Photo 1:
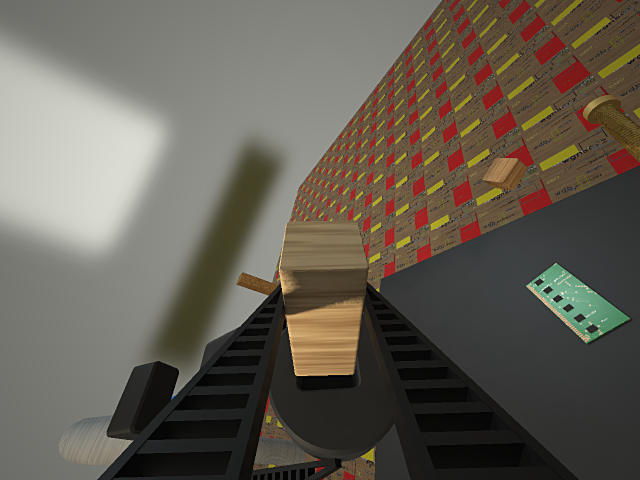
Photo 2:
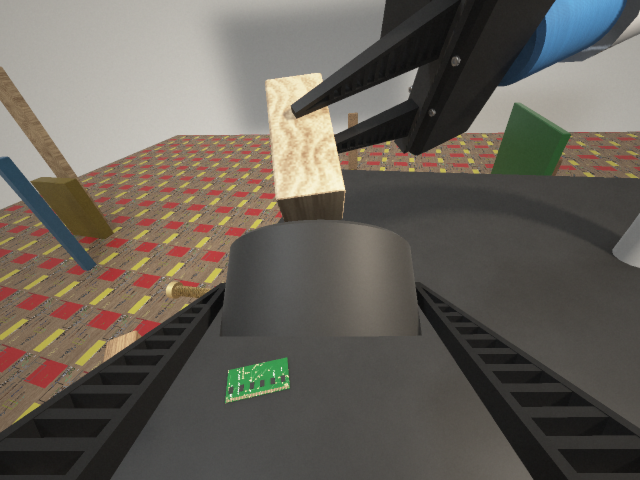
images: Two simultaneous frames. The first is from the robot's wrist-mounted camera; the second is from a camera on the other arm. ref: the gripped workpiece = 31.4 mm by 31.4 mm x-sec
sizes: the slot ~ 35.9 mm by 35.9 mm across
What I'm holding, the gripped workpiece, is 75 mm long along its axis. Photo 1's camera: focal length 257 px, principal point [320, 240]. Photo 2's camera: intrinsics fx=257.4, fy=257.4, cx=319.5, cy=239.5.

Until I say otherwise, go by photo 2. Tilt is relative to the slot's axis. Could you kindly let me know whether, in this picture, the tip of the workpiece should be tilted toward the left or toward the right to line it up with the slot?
The tip should be tilted toward the left.

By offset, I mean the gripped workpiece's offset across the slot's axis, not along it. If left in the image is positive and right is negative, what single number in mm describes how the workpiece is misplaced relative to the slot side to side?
-2.2 mm

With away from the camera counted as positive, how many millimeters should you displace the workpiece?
1.8 mm

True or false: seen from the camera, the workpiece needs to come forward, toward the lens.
False
